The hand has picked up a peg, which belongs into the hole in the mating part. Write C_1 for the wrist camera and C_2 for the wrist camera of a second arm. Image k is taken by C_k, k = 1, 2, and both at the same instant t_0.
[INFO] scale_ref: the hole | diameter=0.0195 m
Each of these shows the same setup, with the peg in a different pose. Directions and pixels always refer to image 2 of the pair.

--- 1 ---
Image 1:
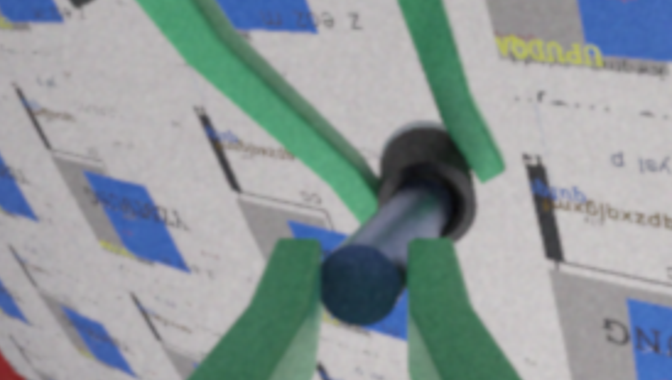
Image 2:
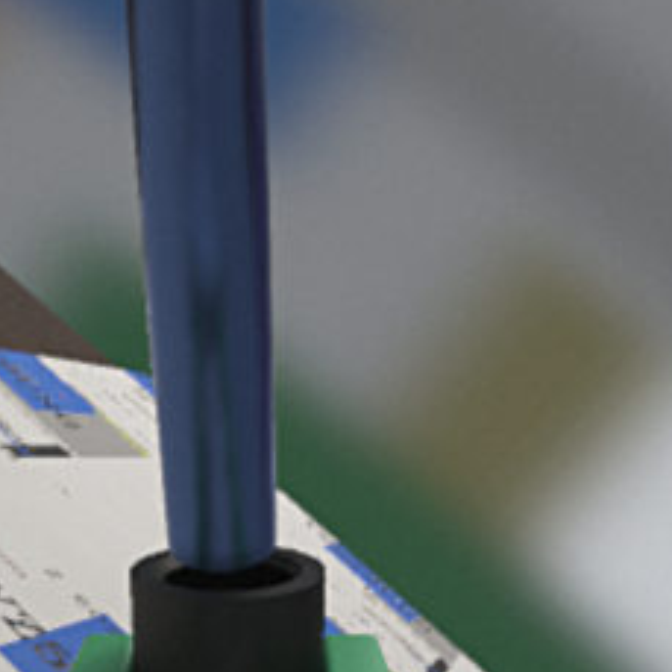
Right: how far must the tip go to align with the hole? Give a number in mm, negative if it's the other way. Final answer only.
0.7
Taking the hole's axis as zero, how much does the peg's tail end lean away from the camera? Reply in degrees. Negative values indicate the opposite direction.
-18.9
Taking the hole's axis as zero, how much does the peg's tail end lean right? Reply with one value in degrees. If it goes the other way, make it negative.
-2.1
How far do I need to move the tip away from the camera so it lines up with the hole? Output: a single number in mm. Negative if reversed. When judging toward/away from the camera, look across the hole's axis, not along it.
3.2
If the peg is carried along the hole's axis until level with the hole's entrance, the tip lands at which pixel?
[222, 575]

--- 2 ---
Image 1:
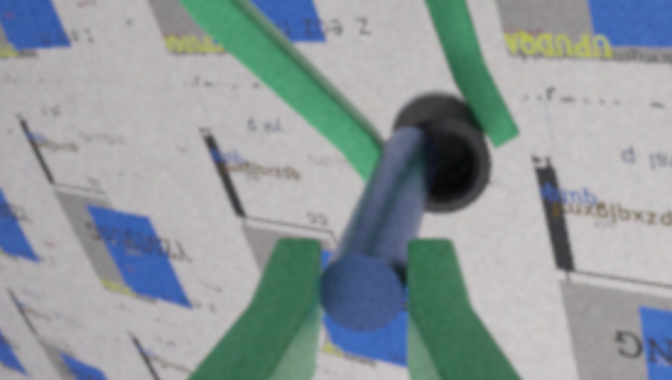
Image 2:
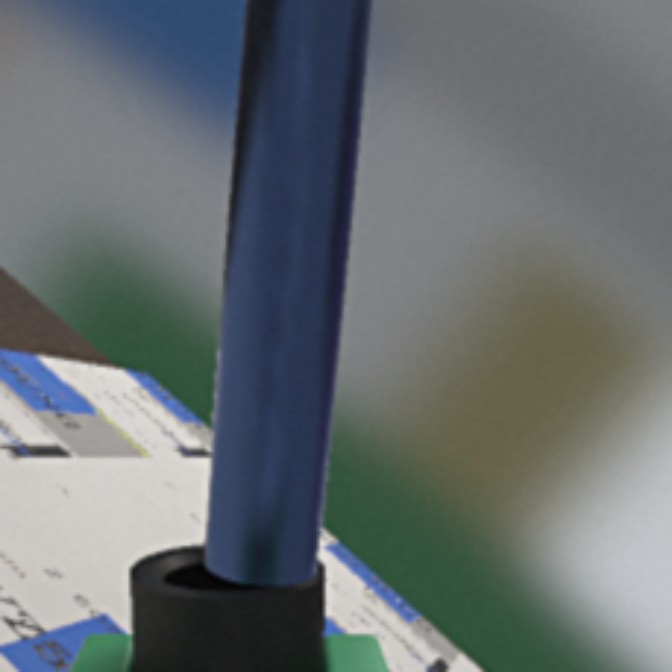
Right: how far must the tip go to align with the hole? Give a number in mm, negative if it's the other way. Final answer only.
-4.8
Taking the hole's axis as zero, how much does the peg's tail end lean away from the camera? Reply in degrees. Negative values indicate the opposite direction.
-4.8
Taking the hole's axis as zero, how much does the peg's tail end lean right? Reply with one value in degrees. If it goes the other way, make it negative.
4.6
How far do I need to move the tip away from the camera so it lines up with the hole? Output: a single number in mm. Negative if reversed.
8.9
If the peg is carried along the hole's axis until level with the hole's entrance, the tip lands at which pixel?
[260, 586]

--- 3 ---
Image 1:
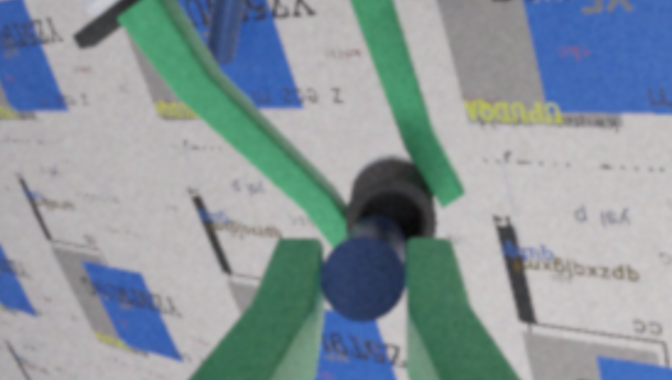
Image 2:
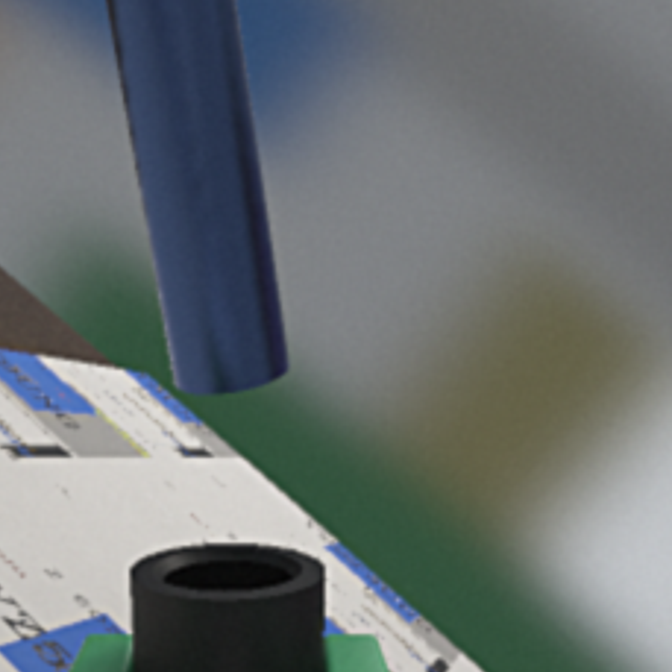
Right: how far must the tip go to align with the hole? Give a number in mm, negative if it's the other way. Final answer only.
-1.0
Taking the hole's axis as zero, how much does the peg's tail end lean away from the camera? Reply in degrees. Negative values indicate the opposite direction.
-12.6
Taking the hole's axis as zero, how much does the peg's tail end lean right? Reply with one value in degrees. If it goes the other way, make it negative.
-8.5
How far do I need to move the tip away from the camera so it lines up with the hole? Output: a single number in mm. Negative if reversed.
5.7
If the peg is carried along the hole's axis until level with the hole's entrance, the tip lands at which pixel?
[234, 579]
